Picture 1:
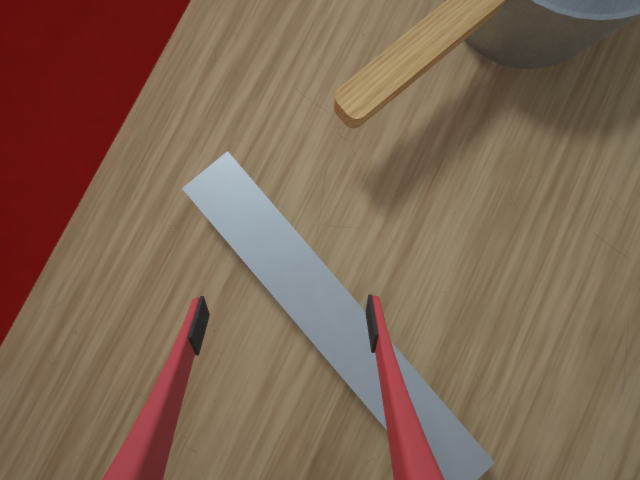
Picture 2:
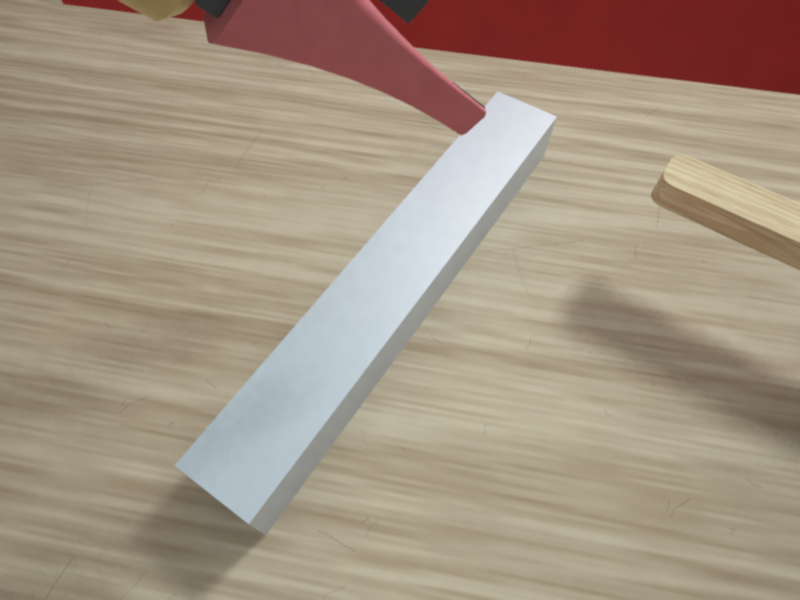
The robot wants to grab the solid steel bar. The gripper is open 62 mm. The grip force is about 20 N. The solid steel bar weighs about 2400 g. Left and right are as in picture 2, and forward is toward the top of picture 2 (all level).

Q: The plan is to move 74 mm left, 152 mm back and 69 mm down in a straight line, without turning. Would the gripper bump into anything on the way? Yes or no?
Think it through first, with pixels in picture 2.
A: Path of the gripper's tip: (443, 61) to (226, 529)
Height above the table: 116 mm to 47 mm
Nothing is in the way.
Answer: No
